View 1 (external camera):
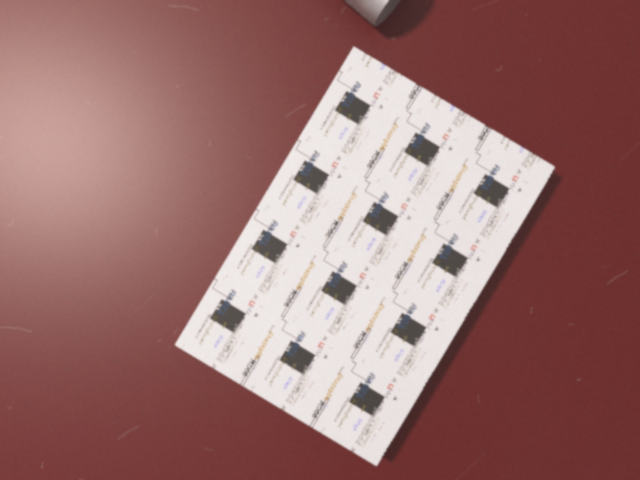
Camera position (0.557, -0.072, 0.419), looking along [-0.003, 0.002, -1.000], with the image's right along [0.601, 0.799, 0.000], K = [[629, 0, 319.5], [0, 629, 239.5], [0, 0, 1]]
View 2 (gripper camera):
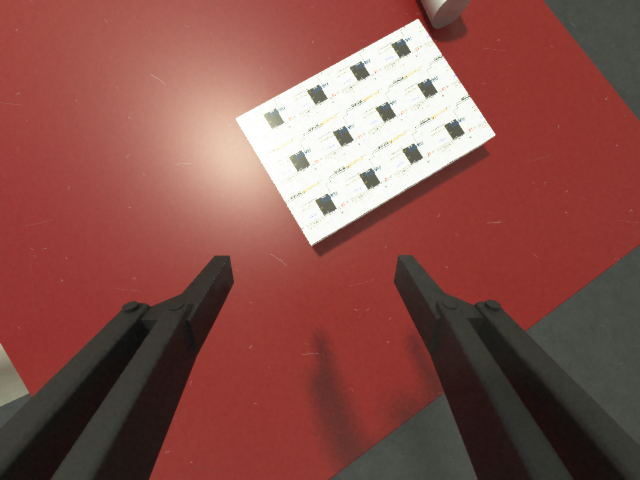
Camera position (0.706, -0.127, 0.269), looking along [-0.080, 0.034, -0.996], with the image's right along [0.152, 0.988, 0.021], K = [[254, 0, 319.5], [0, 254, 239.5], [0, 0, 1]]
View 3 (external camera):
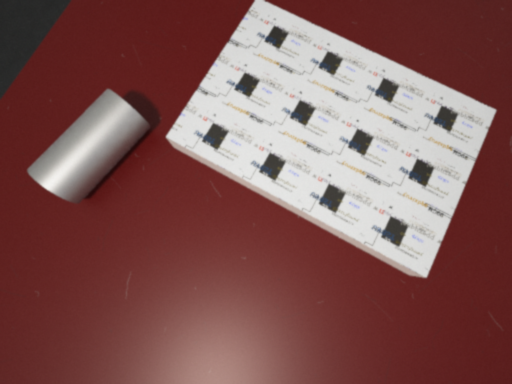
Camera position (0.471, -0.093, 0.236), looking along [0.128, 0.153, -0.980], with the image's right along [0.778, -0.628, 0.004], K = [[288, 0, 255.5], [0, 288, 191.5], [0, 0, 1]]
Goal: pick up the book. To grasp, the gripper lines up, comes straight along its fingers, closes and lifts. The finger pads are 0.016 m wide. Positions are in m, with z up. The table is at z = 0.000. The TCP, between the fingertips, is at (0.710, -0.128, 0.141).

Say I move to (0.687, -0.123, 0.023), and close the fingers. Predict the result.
It slips out of the fingers as they lift.
